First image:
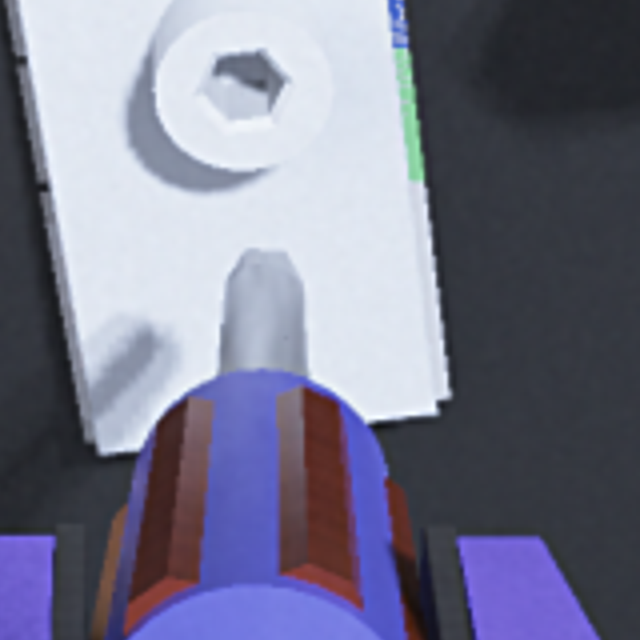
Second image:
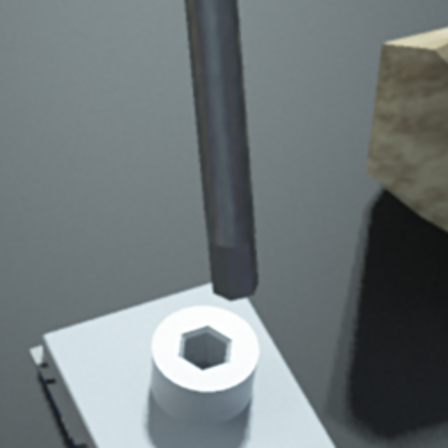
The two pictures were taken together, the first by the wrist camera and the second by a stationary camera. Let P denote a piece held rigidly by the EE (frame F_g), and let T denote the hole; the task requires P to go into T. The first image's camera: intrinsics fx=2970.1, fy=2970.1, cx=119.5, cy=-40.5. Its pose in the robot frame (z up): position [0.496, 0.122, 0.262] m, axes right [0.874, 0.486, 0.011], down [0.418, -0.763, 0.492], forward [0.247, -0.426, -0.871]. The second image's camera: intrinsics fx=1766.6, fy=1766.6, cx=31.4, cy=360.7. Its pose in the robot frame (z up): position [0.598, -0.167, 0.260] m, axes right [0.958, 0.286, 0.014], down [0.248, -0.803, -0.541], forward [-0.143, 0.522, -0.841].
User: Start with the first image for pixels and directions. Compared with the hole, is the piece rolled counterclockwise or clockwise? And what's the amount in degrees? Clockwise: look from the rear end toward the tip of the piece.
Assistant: 9 deg clockwise
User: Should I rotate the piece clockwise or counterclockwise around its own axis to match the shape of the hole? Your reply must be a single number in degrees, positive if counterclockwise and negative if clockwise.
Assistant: 9
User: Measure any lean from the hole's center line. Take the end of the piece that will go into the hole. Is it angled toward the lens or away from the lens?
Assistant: Away from the lens
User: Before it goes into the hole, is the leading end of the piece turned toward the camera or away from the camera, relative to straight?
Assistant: away
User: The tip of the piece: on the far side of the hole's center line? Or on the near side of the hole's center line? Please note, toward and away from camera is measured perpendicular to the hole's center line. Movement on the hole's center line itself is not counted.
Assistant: far side
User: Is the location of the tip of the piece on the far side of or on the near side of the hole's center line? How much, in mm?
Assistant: 7.6 mm to the far side
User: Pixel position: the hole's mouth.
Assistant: [244, 91]
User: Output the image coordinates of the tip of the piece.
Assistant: [264, 282]
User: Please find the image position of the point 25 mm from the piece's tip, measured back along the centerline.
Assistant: [263, 341]
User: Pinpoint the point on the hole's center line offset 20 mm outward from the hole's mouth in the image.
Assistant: [252, 192]
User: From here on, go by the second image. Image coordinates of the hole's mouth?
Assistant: [205, 348]
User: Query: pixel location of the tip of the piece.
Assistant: [235, 290]
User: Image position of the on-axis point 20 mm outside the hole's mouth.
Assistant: [213, 269]
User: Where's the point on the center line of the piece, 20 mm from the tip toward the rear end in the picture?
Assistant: [226, 175]
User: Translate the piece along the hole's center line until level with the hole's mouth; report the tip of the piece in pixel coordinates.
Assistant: [224, 382]
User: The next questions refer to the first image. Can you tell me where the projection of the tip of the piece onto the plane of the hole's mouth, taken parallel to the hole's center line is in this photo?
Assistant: [254, 159]
